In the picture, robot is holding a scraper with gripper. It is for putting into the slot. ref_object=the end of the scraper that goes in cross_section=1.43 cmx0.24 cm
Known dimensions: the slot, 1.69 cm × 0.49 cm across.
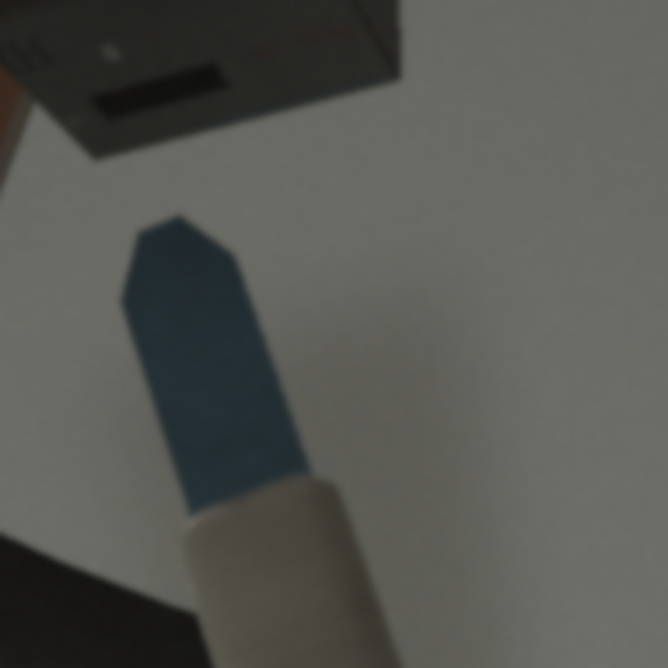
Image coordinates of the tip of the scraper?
(160,225)
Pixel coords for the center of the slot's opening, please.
(159,92)
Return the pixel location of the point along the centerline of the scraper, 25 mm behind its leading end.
(222,409)
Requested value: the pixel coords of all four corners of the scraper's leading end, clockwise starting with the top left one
(137,231), (179,213), (182,219), (140,237)
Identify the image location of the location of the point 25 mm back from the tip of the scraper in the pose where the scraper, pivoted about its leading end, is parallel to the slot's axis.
(159,429)
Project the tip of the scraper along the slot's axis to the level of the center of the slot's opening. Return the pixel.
(160,93)
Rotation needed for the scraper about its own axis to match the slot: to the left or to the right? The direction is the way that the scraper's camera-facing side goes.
Left
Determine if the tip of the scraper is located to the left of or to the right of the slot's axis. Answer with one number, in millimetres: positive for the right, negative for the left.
+0.1
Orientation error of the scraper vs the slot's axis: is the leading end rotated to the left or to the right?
Left
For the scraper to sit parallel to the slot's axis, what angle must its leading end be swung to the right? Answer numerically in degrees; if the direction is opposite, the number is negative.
+16
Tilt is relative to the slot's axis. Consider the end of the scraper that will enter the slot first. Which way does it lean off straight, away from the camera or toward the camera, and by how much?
Away from the camera, 8°
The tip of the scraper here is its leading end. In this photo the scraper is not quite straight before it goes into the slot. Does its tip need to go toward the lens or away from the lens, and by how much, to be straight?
Toward the lens, 8°
